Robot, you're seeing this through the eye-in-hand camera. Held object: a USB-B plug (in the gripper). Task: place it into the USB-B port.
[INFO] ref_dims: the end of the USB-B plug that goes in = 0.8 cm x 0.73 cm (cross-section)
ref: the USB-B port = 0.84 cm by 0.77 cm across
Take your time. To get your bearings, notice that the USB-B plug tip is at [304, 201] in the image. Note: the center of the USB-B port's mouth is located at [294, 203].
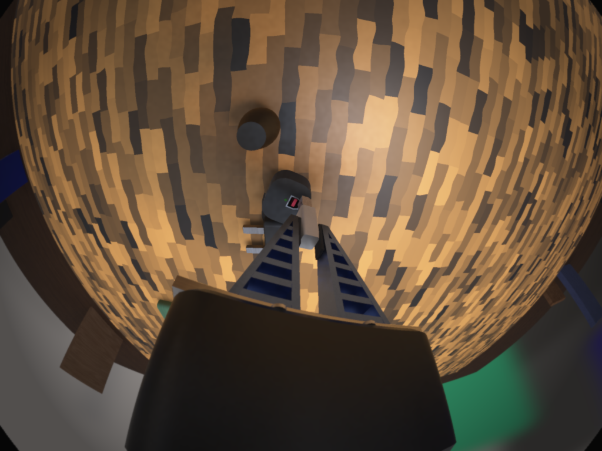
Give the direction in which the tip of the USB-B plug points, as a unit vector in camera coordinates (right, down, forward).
[-0.04, -0.69, 0.73]

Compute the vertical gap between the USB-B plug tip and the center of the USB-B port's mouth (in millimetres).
4 mm

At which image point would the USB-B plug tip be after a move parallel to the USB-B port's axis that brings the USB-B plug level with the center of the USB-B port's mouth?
[304, 198]

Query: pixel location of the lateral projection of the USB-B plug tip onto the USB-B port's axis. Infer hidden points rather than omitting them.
[294, 206]

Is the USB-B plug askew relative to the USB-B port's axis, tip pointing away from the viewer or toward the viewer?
toward

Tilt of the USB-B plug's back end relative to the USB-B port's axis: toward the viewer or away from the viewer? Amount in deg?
away, 9°

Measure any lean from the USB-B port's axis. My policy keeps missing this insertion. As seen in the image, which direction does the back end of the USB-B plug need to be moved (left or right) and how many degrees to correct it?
Left, 3 degrees

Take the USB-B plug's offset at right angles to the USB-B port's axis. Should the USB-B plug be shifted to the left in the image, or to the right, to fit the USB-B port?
It should be shifted to the left.

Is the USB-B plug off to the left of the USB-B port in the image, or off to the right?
It's off to the right.

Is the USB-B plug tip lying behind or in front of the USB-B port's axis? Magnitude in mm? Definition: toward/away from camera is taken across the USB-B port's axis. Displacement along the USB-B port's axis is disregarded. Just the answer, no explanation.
in front, 4 mm

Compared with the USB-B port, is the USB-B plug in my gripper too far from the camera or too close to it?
It's too close to the camera.
